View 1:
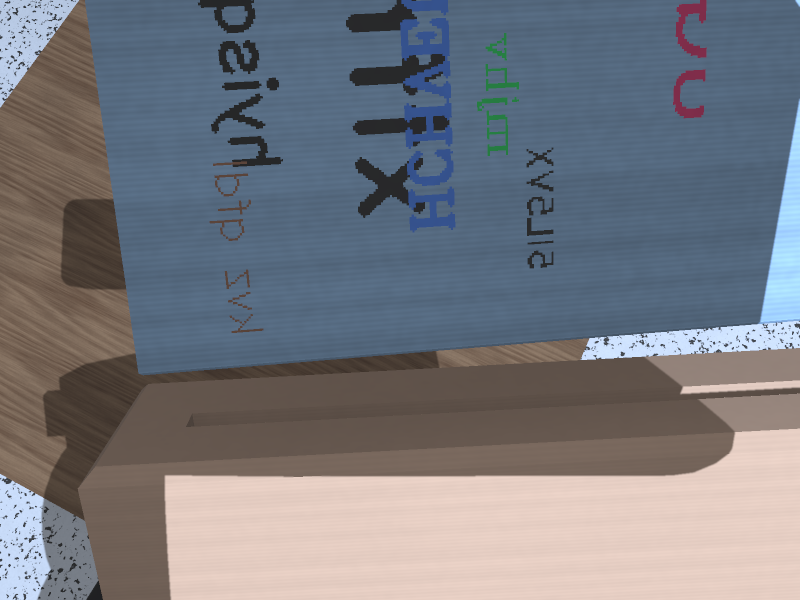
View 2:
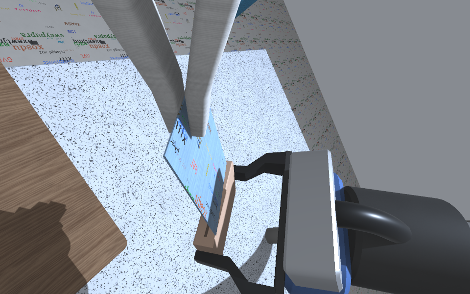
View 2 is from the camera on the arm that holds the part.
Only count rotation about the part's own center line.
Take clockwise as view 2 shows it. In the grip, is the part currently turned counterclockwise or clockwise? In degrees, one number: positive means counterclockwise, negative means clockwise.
-0.4
